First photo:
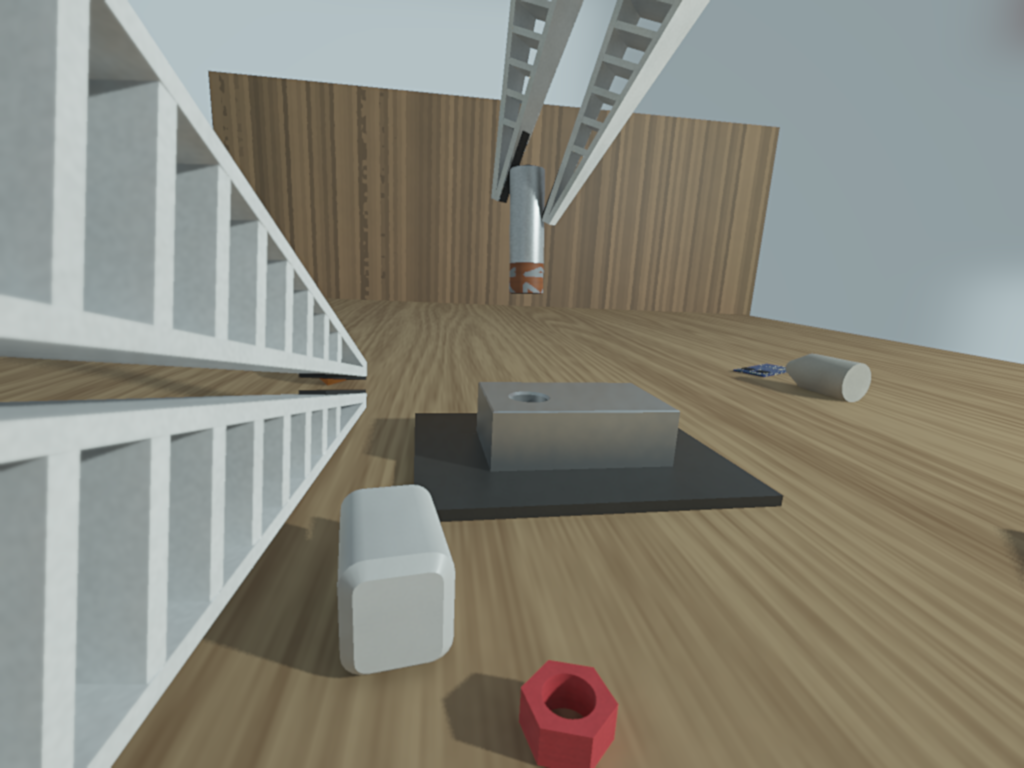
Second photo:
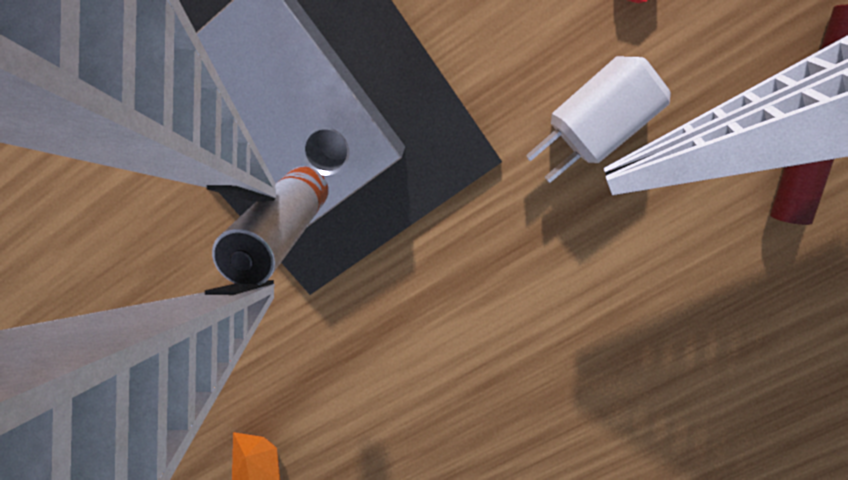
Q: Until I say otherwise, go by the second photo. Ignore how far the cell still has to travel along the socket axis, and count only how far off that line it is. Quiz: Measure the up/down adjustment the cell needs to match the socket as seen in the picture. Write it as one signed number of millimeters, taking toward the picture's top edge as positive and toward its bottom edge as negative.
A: +3.0 mm
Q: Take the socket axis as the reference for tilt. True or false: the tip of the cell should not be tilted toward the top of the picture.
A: True
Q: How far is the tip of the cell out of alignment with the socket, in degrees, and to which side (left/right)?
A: 3 degrees, right
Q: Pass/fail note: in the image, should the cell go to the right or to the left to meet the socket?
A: To the left
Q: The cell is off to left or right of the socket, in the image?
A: Right
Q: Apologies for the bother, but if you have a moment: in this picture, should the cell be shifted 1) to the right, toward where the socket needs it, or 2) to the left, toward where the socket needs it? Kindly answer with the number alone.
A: 2
